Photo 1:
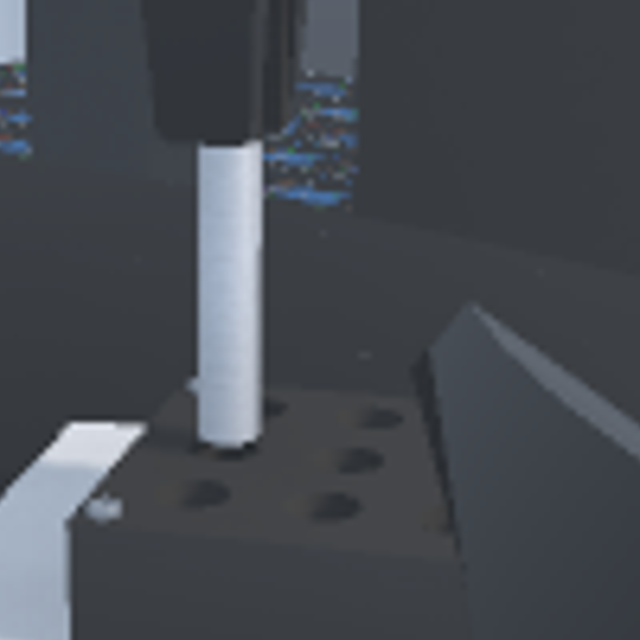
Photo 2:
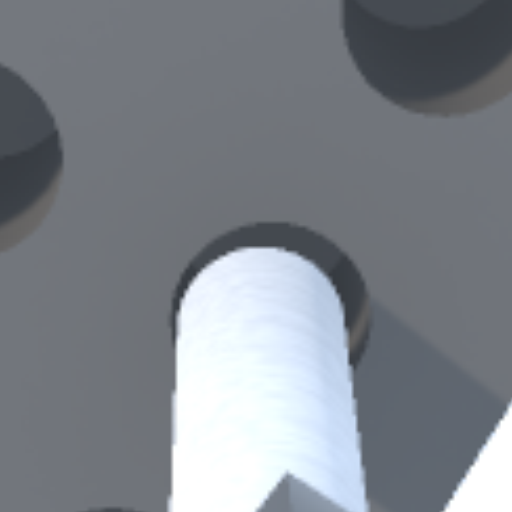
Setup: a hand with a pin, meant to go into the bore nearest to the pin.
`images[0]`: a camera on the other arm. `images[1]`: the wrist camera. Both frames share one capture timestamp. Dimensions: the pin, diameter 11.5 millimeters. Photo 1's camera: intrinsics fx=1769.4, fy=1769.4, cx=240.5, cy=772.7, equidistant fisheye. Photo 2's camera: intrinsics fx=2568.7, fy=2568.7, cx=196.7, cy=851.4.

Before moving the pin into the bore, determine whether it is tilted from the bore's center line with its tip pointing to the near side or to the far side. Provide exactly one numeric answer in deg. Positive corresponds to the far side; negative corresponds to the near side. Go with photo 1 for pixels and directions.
0
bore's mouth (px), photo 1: (224, 448)
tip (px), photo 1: (228, 433)
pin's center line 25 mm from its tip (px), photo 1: (229, 310)
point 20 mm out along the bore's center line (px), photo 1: (224, 350)
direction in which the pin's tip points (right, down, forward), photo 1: [-0.01, 0.86, 0.52]
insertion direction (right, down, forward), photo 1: [-0.01, 0.86, 0.52]
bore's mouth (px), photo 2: (270, 320)
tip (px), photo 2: (260, 328)
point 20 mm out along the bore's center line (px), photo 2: (276, 428)
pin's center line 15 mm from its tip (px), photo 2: (264, 408)
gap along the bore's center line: 0.0031 m
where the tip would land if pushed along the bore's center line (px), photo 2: (260, 313)
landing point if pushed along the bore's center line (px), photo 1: (228, 448)
